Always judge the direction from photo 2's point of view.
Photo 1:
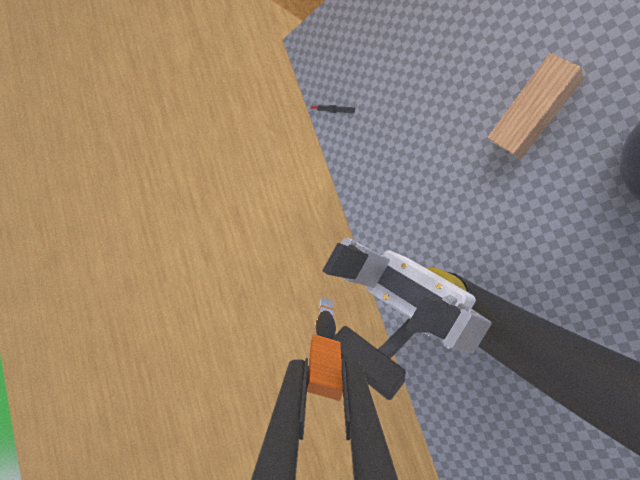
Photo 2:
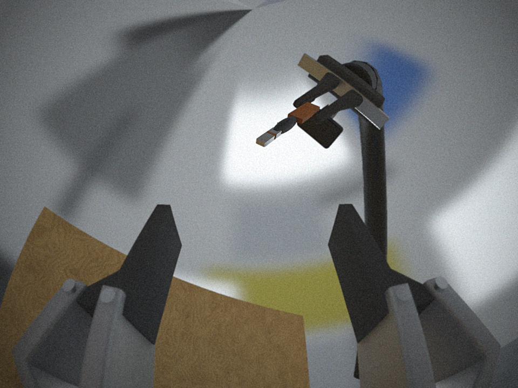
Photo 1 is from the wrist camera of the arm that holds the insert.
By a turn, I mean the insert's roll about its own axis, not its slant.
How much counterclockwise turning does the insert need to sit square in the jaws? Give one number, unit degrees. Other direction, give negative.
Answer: -17

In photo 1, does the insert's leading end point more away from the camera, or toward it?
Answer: Away
